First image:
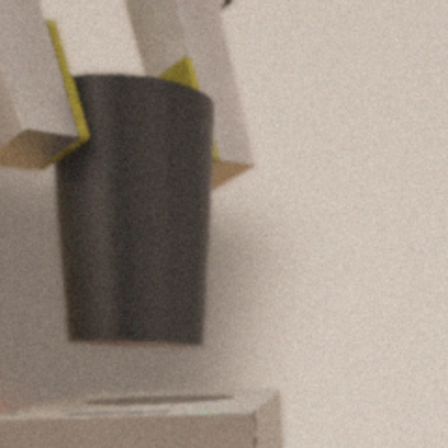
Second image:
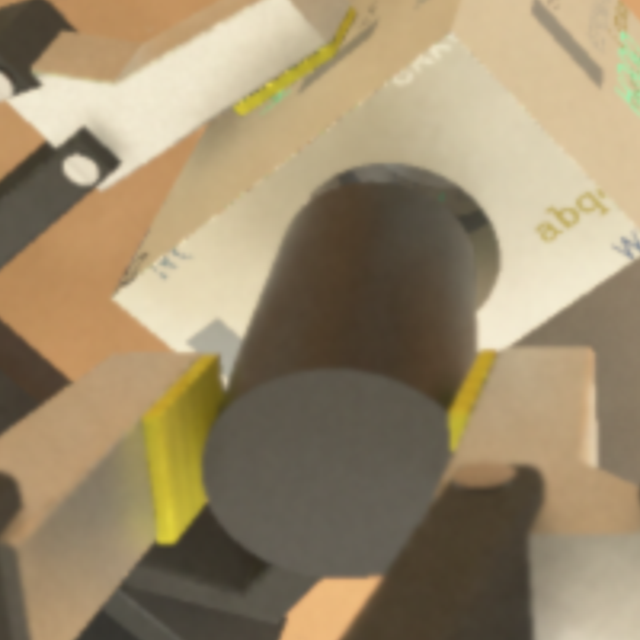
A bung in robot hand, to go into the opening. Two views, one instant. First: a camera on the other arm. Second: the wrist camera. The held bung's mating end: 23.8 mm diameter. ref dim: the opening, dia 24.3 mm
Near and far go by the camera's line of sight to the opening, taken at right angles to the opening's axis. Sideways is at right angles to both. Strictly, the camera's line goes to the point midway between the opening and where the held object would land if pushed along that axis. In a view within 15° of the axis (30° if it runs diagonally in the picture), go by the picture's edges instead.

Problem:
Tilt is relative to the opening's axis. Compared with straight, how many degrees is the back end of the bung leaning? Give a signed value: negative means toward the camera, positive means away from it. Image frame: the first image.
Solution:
+3°
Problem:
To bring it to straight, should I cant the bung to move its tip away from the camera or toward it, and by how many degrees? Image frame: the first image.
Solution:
Tip away from the camera, 3°
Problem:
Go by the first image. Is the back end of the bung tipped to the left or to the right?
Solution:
right
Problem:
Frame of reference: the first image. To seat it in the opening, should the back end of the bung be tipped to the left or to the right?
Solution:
left
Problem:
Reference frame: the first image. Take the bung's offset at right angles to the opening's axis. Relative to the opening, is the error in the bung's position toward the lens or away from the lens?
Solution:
Away from the lens
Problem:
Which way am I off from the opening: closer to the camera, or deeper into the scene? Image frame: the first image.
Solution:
Deeper into the scene.
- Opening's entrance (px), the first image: (159, 399)
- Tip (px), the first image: (137, 344)
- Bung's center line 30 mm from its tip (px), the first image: (134, 151)
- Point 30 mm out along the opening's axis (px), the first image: (144, 206)
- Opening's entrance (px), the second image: (397, 253)
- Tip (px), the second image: (378, 265)
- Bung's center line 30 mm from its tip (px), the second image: (350, 428)
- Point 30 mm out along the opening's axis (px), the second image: (351, 405)
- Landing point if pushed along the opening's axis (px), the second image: (391, 225)
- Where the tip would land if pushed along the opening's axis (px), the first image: (141, 399)
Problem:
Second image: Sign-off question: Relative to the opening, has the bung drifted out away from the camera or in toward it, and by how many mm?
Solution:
In toward the camera, 3.5 mm
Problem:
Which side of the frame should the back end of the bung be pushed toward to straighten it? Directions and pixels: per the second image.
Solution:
Left
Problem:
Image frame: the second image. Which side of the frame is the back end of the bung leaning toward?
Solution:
Right
